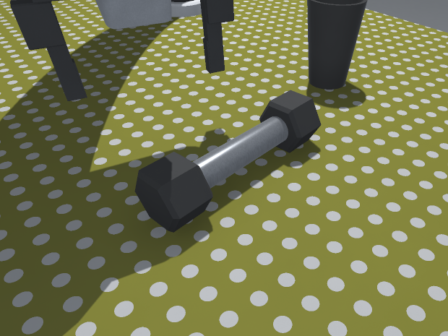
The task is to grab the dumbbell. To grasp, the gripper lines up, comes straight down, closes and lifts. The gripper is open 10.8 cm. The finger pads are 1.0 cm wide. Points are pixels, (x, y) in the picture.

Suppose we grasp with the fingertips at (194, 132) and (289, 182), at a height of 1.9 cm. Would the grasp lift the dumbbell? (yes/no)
yes
